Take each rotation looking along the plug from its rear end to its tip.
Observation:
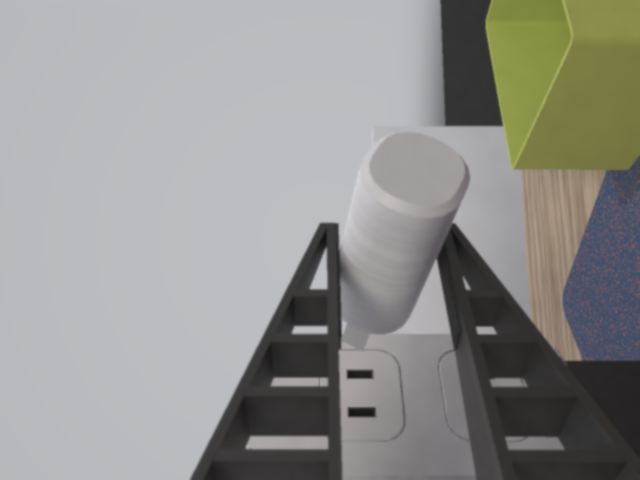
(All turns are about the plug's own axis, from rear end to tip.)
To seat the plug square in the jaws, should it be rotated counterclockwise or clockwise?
Counterclockwise
